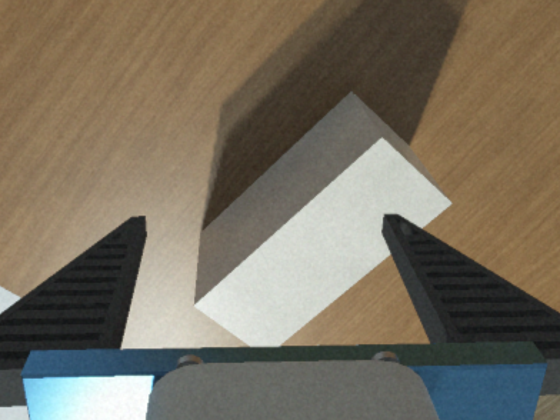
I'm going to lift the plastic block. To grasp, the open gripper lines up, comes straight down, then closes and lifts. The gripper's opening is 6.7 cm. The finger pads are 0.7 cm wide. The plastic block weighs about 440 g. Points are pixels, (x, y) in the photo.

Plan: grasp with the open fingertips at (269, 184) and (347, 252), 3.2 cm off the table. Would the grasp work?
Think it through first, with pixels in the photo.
Way in: clear.
The fingers overlap it by 3.5 cm from their tips.
Width at the pads: 5.3 cm
Once gripped, the pads press on it head-on.
Weight: about 440 g
Center of mass: (309, 220), 0.2 cm horizontally from the middle of where it's gripped
The pads can hold that.
Answer: Yes
